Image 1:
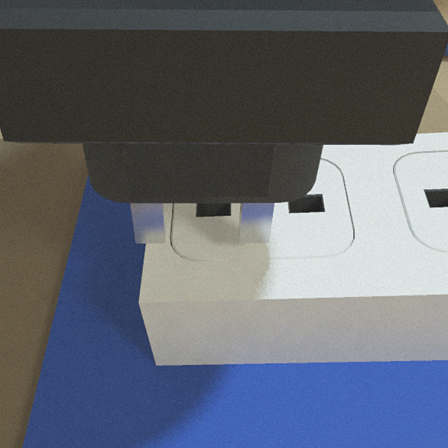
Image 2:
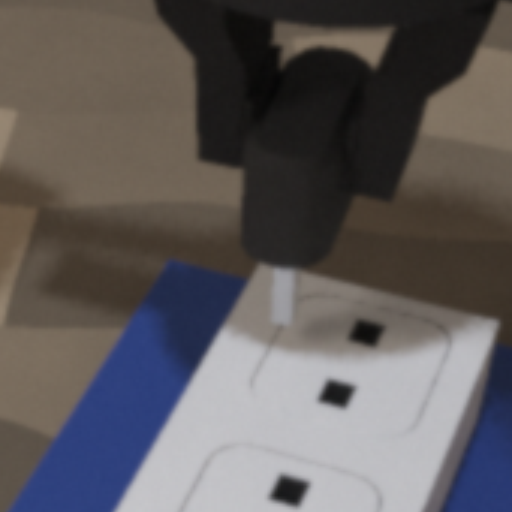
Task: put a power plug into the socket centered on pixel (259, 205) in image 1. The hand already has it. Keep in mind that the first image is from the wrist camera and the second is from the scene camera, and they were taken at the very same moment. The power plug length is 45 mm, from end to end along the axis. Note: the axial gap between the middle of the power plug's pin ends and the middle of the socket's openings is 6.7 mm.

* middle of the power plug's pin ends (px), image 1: [202, 237]
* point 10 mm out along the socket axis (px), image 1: [258, 174]
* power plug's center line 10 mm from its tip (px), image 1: [202, 206]
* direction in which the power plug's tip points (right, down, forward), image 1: [0.00, 0.65, 0.76]
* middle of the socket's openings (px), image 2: [352, 362]
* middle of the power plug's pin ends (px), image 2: [299, 283]
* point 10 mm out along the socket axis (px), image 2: [359, 323]
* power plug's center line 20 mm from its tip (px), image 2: [304, 206]
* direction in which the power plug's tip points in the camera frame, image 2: [0.08, 0.72, 0.69]
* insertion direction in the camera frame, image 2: [0.00, 0.76, 0.65]
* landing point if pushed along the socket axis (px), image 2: [295, 309]
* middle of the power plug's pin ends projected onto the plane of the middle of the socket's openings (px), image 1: [204, 257]
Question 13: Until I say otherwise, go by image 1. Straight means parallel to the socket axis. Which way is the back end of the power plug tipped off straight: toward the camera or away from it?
The back end is tipped toward the camera.
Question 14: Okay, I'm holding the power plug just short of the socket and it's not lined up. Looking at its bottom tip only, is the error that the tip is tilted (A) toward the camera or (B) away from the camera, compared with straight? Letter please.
B
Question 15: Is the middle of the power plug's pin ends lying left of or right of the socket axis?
left
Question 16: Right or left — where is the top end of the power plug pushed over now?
It is pushed over to the right.
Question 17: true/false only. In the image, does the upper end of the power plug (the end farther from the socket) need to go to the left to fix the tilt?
true
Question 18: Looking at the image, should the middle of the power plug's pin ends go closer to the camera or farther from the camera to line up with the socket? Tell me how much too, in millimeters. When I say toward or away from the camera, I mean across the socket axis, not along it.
15 mm farther
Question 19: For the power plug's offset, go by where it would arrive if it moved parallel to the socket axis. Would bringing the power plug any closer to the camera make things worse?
Yes
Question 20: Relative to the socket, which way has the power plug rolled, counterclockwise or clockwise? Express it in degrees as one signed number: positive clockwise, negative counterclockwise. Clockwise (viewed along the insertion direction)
-1.9
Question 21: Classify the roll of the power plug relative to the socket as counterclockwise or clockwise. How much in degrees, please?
1.9° counterclockwise
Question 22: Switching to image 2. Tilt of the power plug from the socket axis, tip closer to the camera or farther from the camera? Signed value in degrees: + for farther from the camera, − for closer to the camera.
4.7
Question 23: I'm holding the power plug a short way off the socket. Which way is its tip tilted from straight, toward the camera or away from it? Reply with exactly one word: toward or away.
away
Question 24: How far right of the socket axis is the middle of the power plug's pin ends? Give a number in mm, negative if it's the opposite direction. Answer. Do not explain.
-13
